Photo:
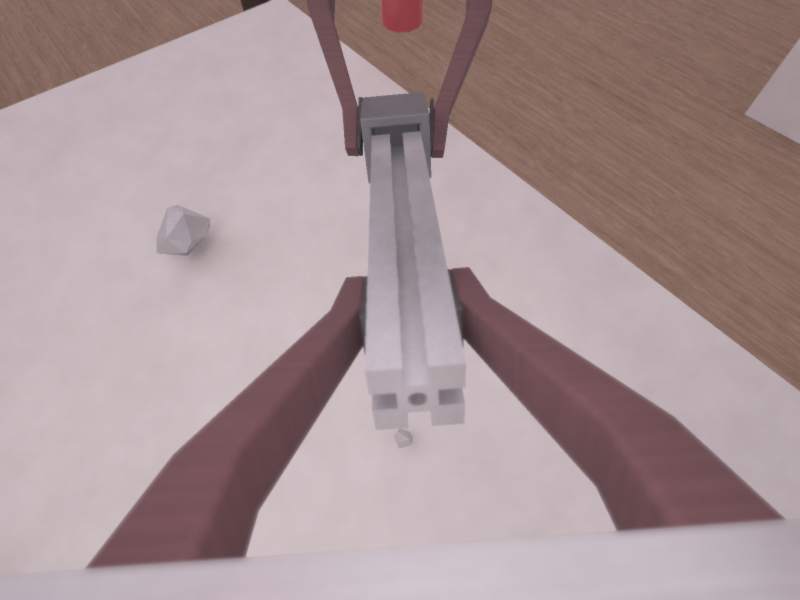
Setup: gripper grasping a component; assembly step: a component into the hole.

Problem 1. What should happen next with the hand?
It's lined up and straight, so push it straight in.

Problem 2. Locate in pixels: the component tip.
[398, 157]

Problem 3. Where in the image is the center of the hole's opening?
[397, 150]

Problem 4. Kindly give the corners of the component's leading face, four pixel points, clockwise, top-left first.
[371, 135], [420, 131], [422, 177], [377, 181]

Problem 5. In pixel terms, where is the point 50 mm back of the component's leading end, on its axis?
[402, 216]

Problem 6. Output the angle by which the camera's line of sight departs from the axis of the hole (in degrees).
22°

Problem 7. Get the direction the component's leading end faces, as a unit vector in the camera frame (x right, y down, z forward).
[-0.04, -0.64, 0.77]

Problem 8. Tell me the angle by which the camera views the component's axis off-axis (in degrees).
23°

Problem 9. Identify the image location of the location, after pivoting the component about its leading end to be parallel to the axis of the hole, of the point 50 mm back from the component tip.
[402, 216]

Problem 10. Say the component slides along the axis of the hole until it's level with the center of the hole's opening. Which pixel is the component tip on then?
[397, 150]
